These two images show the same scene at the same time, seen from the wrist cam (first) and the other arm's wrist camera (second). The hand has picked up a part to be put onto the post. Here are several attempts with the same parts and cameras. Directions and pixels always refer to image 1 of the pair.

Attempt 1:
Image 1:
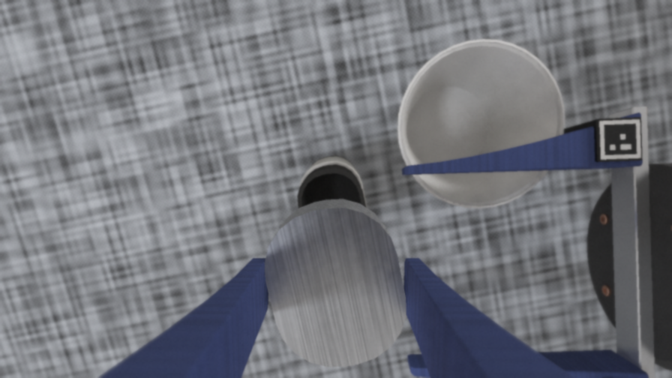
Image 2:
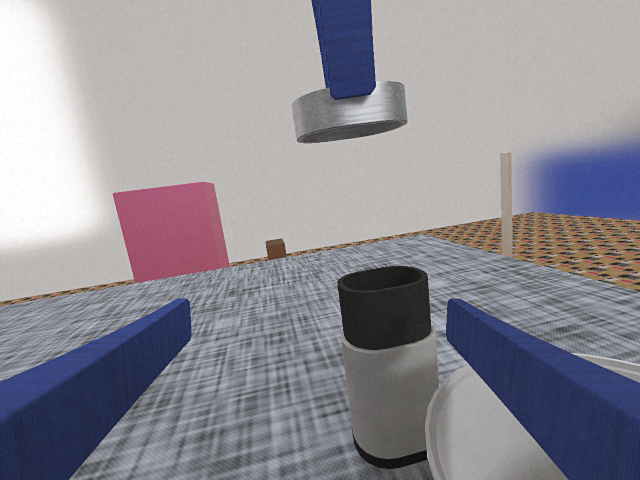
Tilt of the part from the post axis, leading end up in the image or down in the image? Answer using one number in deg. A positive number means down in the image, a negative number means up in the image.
-0.9
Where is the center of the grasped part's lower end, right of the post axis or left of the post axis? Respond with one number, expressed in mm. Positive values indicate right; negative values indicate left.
1.3
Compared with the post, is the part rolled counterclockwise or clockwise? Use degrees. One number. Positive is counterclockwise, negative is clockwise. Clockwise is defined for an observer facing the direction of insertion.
-0.6
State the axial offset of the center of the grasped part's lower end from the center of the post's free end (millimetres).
58.3

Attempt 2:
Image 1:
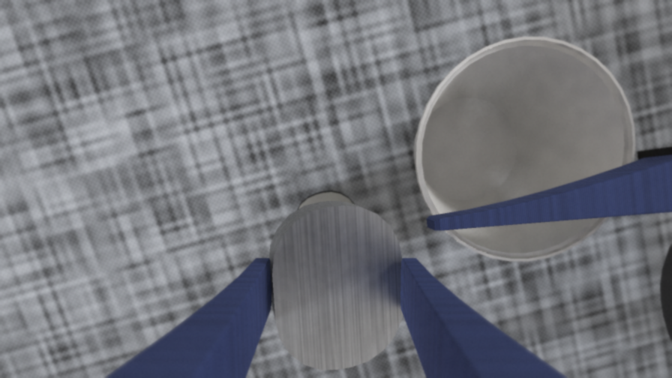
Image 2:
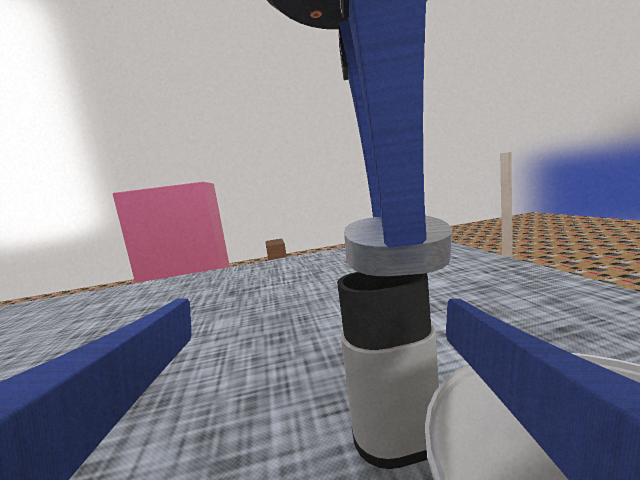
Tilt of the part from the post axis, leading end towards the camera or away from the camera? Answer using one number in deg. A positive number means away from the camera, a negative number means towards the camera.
1.7
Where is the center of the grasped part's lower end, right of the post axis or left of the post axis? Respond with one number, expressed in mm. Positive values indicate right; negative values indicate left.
-1.5
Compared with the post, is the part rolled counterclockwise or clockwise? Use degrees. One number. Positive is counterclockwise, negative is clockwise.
-12.3
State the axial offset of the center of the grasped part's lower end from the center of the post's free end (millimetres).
7.9
